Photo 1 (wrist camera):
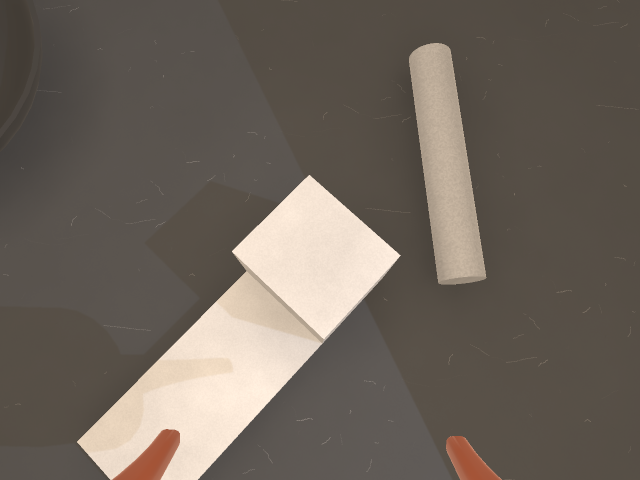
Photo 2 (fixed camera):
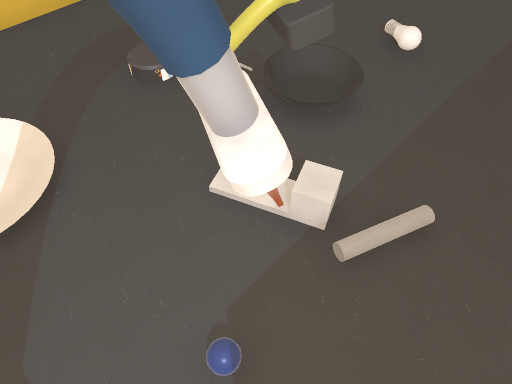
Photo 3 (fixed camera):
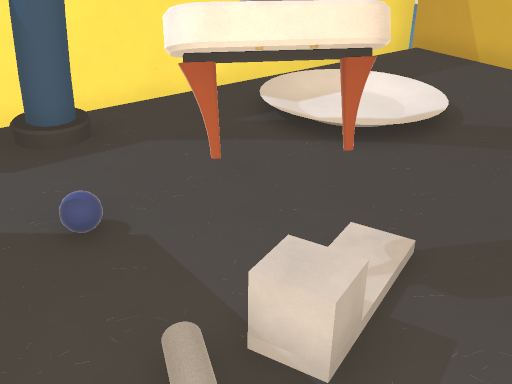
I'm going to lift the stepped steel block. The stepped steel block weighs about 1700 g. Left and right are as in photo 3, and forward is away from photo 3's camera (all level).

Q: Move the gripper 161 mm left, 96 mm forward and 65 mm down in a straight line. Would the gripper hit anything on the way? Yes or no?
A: No
